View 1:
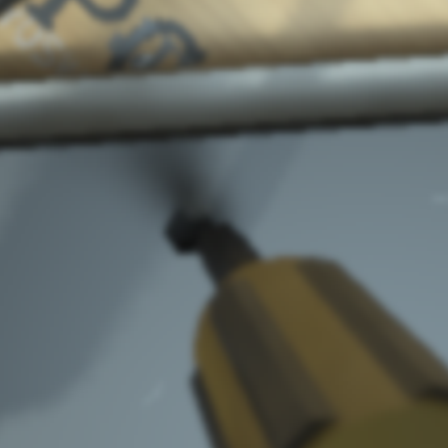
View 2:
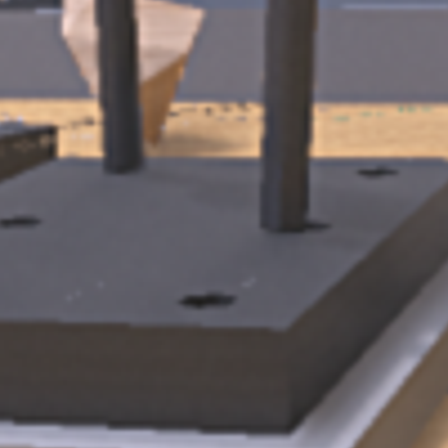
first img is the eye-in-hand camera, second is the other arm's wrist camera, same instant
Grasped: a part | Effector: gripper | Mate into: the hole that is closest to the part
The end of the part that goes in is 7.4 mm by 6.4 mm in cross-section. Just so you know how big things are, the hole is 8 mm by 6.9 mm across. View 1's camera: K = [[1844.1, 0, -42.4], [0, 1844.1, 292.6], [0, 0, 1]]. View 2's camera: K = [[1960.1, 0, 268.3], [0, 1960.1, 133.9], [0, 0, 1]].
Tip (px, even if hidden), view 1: (220,244)
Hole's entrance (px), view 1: (189,231)
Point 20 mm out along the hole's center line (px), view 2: (300,90)
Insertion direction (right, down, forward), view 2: [0.04, 0.99, 0.15]
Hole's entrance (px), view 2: (305,226)
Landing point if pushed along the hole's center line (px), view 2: (283,232)
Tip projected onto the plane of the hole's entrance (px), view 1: (219,243)
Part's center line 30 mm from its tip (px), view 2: (291,19)
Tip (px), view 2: (283,228)
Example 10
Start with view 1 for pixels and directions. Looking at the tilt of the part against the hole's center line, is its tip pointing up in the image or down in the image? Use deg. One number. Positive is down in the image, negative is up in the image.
4
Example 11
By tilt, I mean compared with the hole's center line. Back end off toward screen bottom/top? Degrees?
Toward screen top, 4°
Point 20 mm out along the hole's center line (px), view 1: (203,260)
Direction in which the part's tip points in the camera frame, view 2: [-0.04, 0.99, 0.15]
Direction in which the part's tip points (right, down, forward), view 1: [0.05, -0.16, 0.99]
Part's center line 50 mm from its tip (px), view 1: (257,301)
